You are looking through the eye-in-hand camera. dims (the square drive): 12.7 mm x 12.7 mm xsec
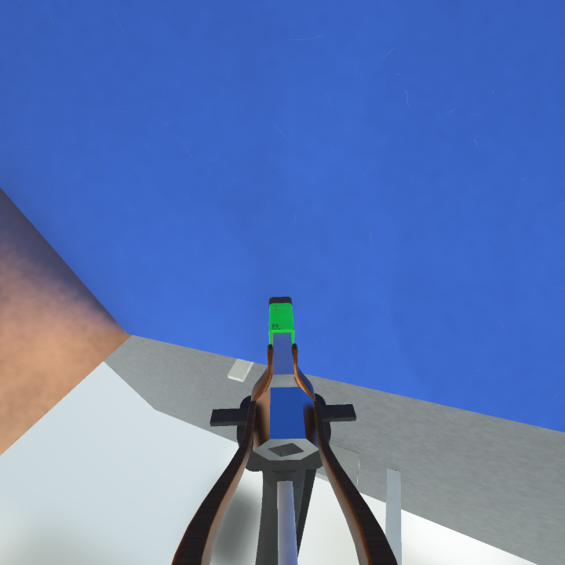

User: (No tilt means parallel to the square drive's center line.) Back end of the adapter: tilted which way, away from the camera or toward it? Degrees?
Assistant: Toward the camera, 2°
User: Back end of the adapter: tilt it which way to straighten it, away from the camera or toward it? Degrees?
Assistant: Away from the camera, 2°
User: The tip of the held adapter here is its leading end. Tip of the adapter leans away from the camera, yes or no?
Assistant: Yes
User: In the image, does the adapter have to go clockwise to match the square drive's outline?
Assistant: Yes.
